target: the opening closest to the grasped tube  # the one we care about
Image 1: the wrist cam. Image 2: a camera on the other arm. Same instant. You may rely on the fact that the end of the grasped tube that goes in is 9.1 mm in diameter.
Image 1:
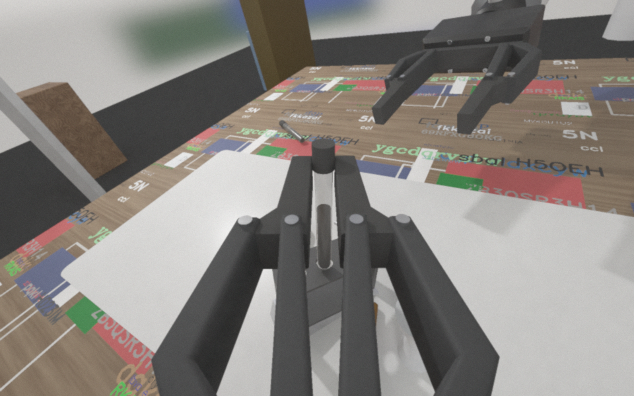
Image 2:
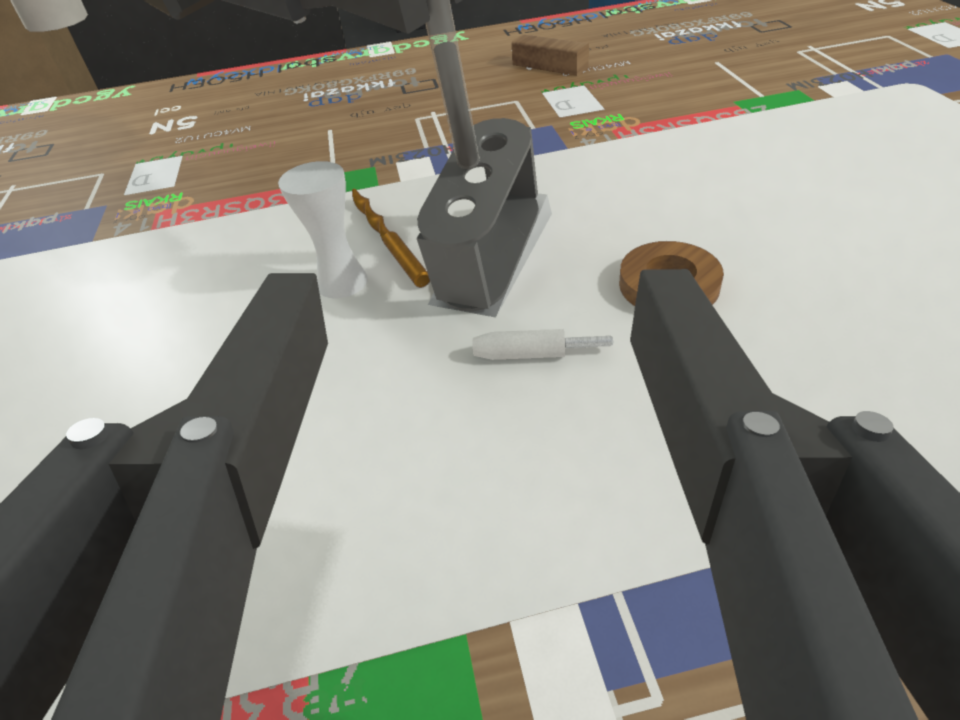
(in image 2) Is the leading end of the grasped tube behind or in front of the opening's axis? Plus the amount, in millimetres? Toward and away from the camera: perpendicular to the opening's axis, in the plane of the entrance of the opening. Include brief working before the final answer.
Image 2: leading end at (468, 162), opening at (477, 172)
Image 1: leading end at (324, 265), opening at (324, 261)
Let g be the gap along the axis, d the offset away from image 2's camera, and s the offset to the right in image 2
s ≈ -2.7 mm
In image 2 it looks 4.5 mm out along the axis: 0.78 g + 0.62 d = 4.5
In image 1 it looks -2.0 mm out along the axis: 0.65 g - 0.62 d + 0.43 s = -2.0
Solving: g = 2.6 mm, d = 4.0 mm
=> 4.0 mm behind
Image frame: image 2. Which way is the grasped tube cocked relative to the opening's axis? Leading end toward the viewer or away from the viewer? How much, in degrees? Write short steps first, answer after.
If it were straight, the grasped tube would be seen about 52° from end-on
It's seen about 54° from end-on
Its rear end leans 54 - 52 = 2° away from the viewer, so its leading end points toward the viewer
=> 2 deg toward
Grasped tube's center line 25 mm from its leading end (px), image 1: (324, 237)
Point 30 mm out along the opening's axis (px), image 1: (324, 228)
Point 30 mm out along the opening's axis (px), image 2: (464, 106)
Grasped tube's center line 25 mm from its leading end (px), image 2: (457, 106)
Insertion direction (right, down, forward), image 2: [0.16, 0.56, 0.81]
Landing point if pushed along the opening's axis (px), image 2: (469, 167)
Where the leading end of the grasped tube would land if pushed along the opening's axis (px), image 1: (324, 267)
